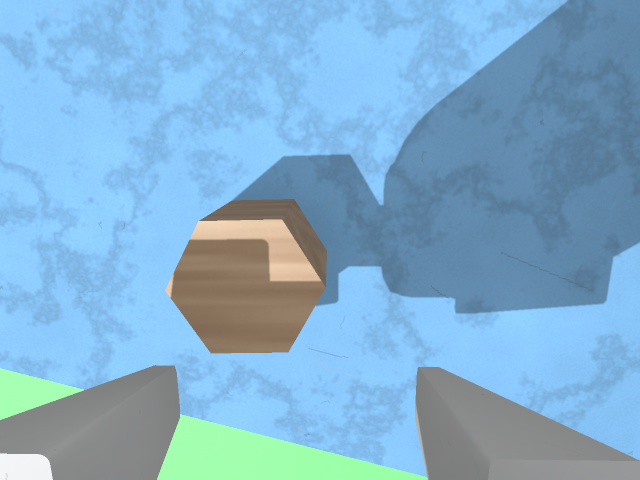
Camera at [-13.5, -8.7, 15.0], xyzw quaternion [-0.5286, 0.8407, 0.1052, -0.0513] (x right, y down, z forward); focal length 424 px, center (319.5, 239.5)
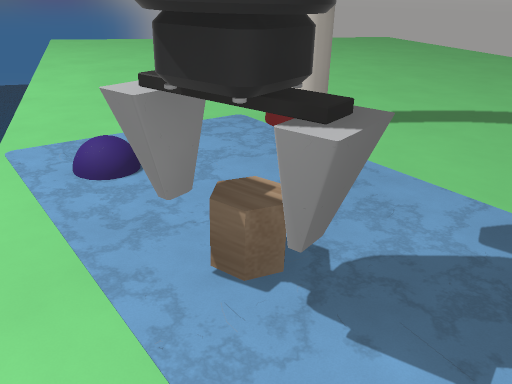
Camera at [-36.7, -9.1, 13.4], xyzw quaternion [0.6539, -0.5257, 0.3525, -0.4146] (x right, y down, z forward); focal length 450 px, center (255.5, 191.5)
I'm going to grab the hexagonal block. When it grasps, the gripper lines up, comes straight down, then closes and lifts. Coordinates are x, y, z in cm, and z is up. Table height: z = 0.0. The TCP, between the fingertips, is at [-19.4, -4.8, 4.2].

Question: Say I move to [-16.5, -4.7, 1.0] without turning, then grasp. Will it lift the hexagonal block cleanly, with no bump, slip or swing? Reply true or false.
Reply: true

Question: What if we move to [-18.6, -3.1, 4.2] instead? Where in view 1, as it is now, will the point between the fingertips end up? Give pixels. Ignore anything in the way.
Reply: [232, 390]

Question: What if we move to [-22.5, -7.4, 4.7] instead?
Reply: [429, 456]

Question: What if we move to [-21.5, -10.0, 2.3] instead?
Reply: [474, 350]
